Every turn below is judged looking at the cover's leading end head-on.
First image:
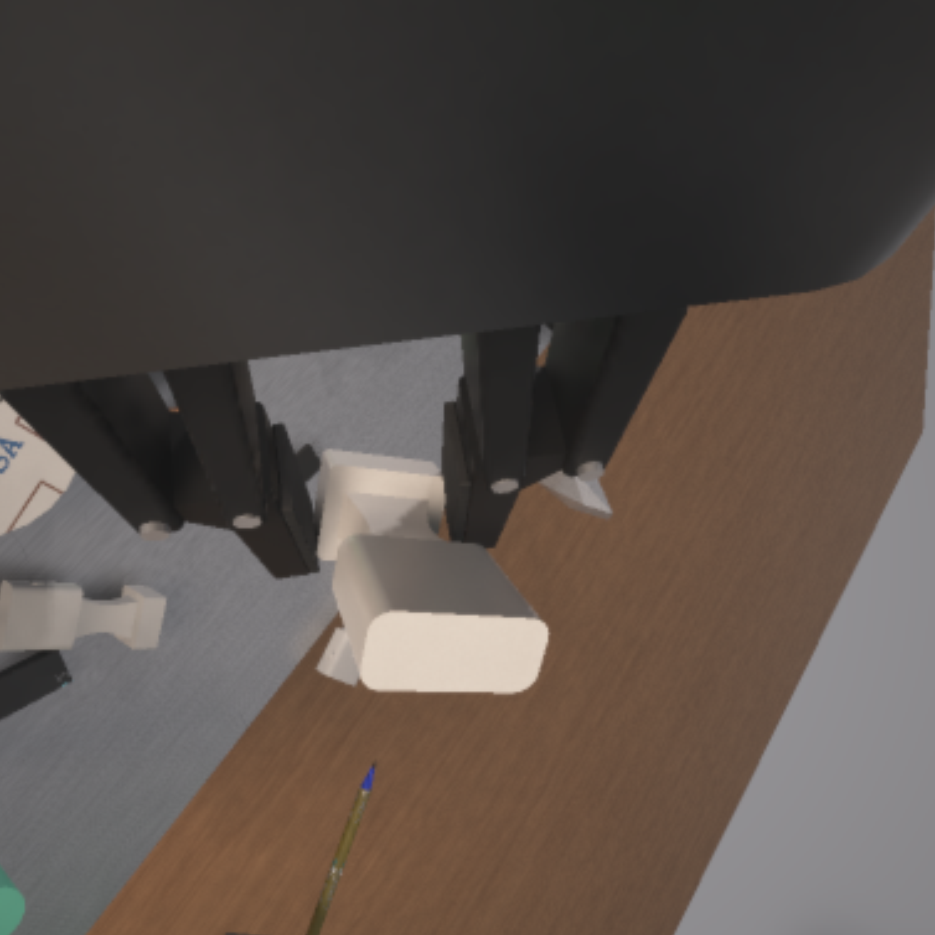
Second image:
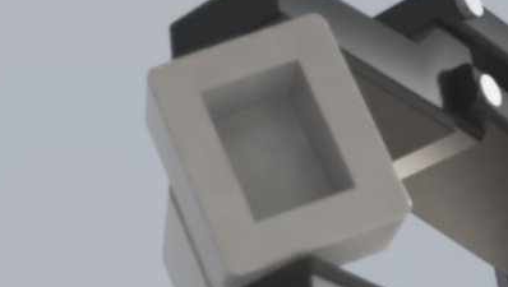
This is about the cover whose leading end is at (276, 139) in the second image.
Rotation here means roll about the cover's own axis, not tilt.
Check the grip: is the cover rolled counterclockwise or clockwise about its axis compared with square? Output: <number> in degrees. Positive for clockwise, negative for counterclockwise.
-18
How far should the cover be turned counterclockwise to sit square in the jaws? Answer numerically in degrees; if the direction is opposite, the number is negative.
-18
